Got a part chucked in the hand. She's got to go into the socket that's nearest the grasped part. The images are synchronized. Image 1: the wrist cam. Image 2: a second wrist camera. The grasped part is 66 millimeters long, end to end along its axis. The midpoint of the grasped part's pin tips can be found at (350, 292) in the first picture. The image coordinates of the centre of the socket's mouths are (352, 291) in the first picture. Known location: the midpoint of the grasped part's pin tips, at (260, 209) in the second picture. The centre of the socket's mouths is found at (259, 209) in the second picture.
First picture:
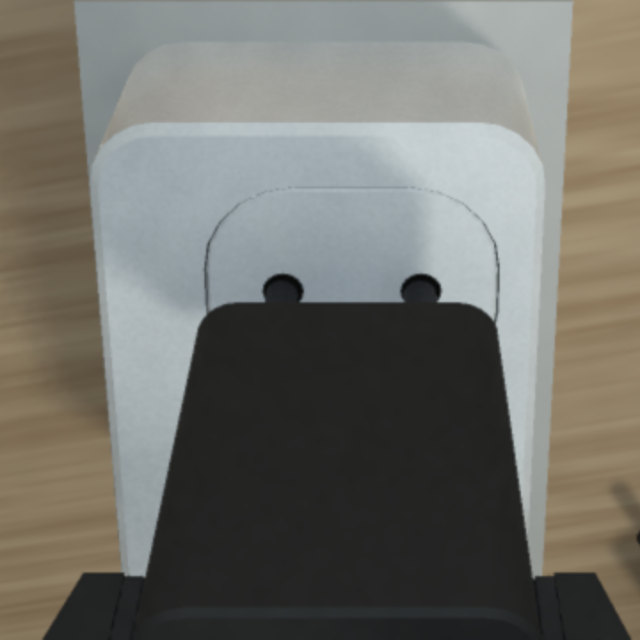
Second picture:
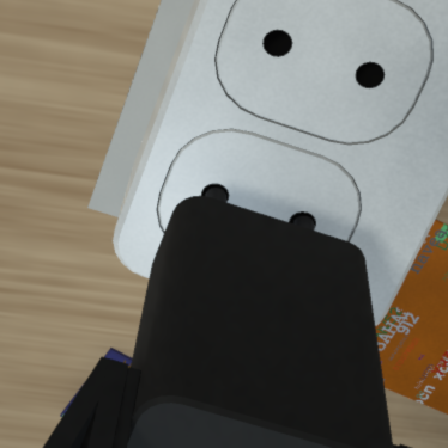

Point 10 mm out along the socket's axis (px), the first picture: (350, 335)
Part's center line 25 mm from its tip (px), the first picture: (346, 412)
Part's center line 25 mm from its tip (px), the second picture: (257, 290)
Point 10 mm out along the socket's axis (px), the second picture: (258, 238)
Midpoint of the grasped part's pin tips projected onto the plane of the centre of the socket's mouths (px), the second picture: (260, 209)
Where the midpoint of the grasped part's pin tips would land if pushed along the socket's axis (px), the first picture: (350, 291)

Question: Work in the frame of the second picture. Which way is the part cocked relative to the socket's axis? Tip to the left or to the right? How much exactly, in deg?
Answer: 0°

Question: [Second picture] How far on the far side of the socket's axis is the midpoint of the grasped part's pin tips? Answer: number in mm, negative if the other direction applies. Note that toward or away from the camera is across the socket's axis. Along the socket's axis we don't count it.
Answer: -0.1

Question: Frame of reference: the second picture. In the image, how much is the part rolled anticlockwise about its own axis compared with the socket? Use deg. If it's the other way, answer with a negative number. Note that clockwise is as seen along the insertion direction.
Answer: 0
